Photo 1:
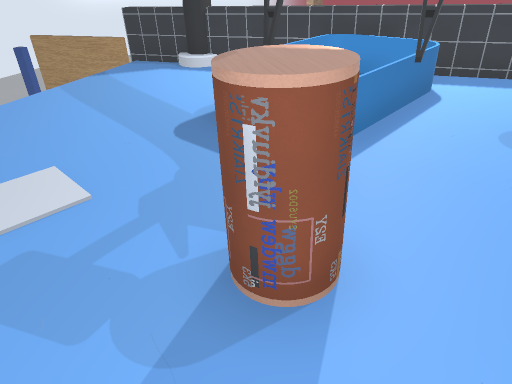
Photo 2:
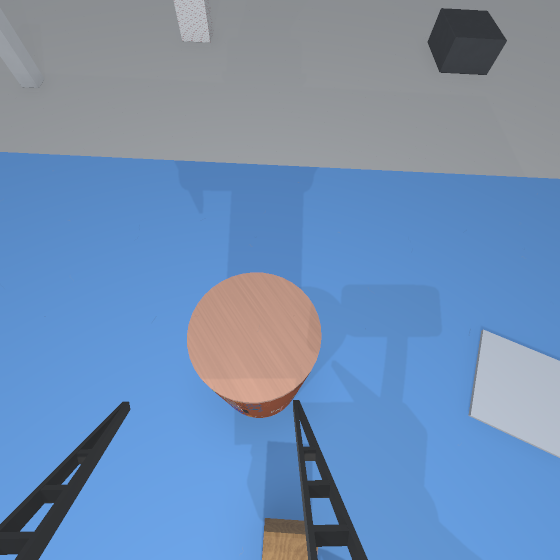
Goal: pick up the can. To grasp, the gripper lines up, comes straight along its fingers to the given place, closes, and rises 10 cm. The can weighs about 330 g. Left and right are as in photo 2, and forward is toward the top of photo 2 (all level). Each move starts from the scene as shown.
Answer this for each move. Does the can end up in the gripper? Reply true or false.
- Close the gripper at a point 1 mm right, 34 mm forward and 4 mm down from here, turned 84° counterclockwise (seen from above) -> true
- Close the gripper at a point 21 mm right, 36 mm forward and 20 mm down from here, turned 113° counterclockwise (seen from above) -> true
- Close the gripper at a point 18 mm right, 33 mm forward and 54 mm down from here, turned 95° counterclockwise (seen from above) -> true
